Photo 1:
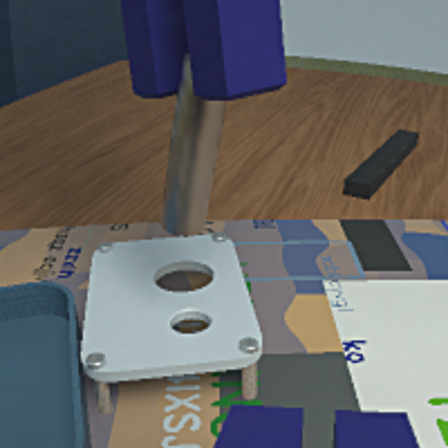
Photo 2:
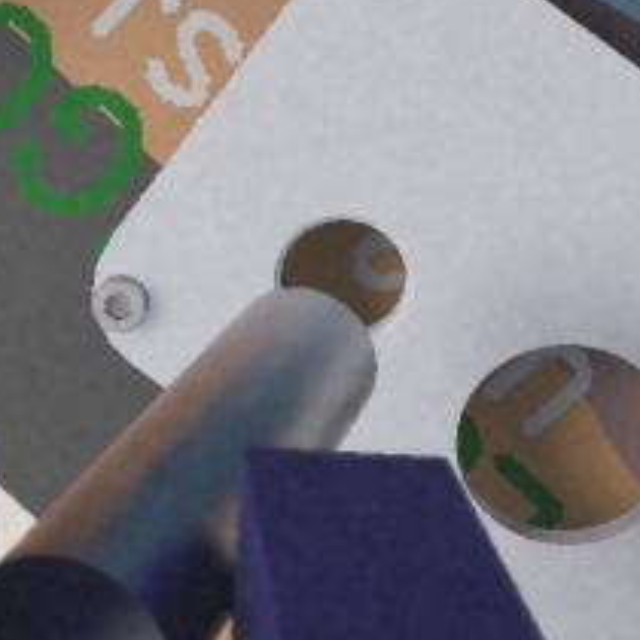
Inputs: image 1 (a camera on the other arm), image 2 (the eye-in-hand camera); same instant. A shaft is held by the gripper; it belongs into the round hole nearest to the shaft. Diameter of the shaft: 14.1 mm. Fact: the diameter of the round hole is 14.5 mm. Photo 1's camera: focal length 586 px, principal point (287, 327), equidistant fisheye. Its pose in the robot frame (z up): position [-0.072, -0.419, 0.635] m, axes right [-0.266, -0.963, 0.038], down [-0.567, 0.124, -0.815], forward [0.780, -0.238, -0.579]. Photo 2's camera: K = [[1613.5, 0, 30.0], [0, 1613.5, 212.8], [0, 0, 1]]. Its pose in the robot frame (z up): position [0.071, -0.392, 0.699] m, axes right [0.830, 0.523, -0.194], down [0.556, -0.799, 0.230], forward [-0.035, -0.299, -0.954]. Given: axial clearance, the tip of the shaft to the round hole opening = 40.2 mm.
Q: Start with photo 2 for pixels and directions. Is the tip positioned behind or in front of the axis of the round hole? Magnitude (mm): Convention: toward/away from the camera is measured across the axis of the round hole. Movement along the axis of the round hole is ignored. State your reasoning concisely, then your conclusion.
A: Photo 2: tip at (300, 361), round hole at (343, 282)
Photo 1: tip at (182, 223), round hole at (190, 320)
Let g be the gap along the axis, d the offset away from photo 2's camera, and s the offset to the right in photo 2
s ≈ -3.7 mm
In photo 2 it looks 7.4 mm out along the axis: 0.27 g + 0.96 d + 0.04 s = 7.4
In photo 1 it looks 30.2 mm out along the axis: 0.82 g + 0.33 d + 0.46 s = 30.2
Solving: g = 40.3 mm, d = -3.5 mm
Answer: 3.5 mm in front
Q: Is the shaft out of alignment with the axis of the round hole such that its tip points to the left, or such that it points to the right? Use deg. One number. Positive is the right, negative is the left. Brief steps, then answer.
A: Tip at (300, 361)
50 mm back along its center line: (98, 617)
If it were straight, that would be at (272, 616)
The difference has a component of 176.0 px to the left
At about 15.93 px/mm, that's 176.0 / 15.93 = 11.0 mm
Its back end leans asin(11.0 / 50) = 13° that way, so its tip points to the right
Answer: 13
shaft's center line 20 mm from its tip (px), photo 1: (190, 167)
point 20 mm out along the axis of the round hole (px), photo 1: (187, 271)
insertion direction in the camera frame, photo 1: [-0.04, 0.81, 0.58]
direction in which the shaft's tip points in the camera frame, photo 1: [-0.23, 0.72, 0.66]
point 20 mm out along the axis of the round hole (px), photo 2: (341, 334)
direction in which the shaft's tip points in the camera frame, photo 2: [0.41, -0.25, 0.88]
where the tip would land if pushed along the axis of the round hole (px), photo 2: (312, 250)
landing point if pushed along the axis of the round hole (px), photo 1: (189, 329)
